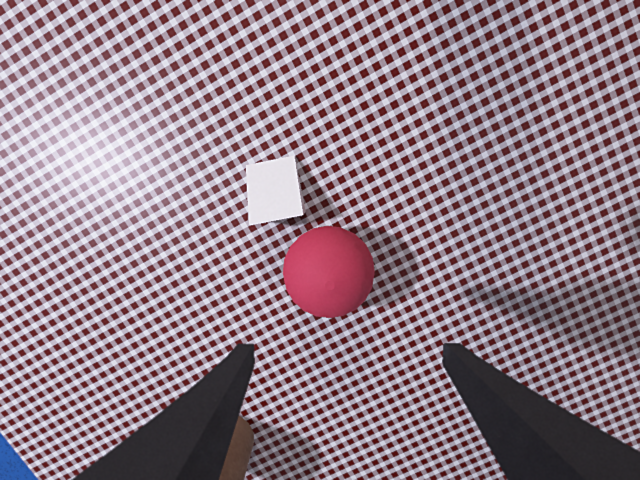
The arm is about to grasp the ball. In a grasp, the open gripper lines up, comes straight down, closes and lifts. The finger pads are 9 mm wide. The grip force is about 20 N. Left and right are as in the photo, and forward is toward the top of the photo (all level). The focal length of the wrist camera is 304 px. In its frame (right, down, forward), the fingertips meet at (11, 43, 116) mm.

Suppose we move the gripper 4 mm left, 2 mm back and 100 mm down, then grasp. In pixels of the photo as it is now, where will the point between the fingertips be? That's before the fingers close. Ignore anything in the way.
(330, 280)

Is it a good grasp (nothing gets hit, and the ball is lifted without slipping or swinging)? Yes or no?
No
